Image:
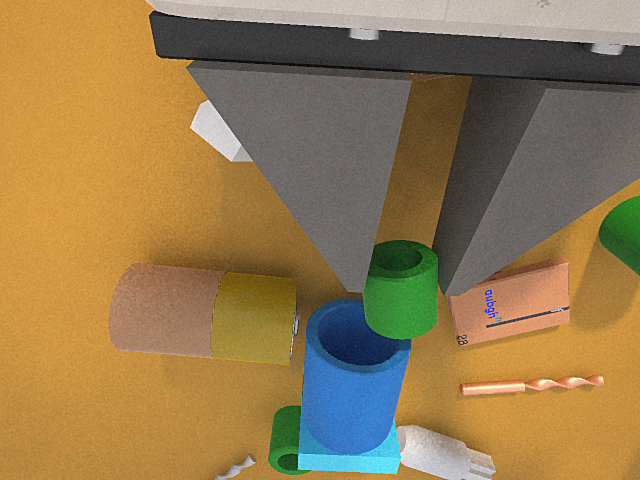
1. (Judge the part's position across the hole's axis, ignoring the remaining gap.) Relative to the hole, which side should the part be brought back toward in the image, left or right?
Left
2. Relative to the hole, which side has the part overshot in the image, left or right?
Right
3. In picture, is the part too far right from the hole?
Yes
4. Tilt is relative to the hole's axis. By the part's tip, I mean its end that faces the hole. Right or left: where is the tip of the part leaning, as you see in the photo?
right
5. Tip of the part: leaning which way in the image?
Right
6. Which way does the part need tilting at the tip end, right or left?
Left
